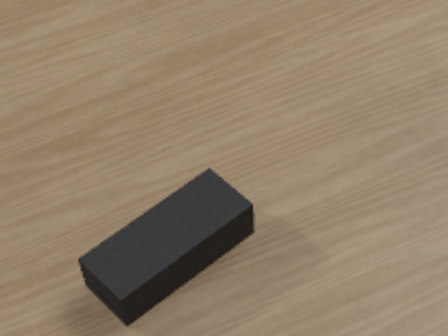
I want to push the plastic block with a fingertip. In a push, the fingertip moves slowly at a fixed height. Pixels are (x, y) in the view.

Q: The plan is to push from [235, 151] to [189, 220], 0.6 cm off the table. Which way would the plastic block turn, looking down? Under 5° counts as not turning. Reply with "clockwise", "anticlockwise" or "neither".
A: neither

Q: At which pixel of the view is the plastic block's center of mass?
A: [169, 245]
